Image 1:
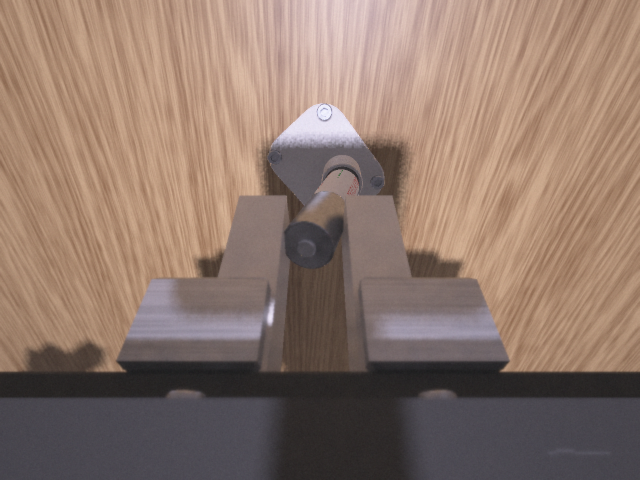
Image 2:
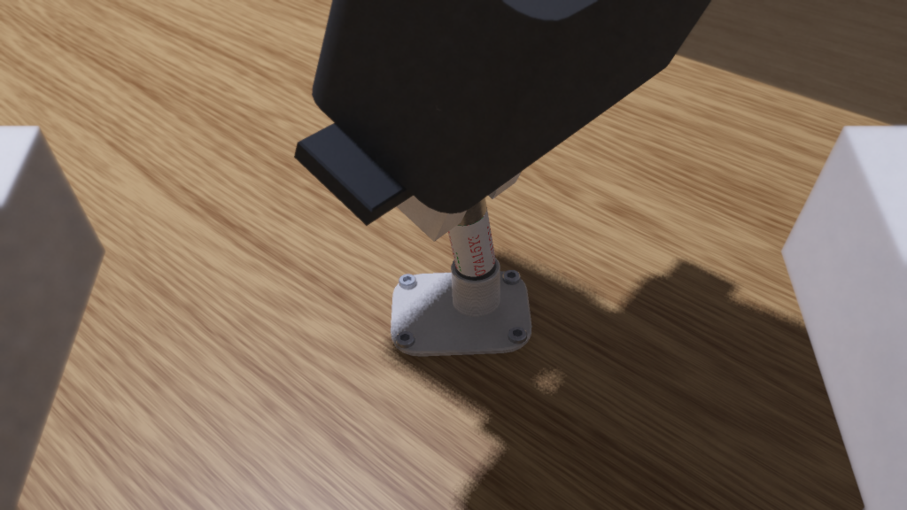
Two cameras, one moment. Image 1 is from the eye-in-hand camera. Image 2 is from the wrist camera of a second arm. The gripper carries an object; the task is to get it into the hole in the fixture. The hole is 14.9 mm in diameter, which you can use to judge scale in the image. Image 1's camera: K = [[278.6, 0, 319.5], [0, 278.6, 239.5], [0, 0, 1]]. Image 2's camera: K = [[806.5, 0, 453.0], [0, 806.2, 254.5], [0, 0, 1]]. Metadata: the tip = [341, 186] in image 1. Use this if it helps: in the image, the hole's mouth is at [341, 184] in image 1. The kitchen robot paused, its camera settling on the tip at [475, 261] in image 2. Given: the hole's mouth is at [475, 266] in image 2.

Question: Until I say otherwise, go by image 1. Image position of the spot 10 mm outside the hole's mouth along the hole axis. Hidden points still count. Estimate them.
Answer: [342, 192]
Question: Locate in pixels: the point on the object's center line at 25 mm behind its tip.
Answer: [328, 209]
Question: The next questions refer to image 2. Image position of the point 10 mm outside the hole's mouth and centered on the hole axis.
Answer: [474, 244]
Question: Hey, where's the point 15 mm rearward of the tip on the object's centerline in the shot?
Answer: [469, 233]
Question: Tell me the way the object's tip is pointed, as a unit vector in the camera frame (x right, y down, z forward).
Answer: [0.14, 0.64, 0.76]
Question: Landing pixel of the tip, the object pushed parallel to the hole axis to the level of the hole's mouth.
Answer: [475, 266]
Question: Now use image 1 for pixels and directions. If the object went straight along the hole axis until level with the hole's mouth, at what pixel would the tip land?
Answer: [341, 184]
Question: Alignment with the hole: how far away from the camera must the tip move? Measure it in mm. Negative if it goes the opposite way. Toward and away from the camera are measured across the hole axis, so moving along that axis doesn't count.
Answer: 0
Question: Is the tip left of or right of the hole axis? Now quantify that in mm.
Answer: 0 mm
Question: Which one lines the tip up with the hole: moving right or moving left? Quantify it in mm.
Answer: 0 mm
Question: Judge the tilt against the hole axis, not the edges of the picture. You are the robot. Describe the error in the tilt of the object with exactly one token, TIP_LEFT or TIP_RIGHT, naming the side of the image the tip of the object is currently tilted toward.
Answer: TIP_RIGHT
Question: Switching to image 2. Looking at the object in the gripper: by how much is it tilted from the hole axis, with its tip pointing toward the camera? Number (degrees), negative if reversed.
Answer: -9
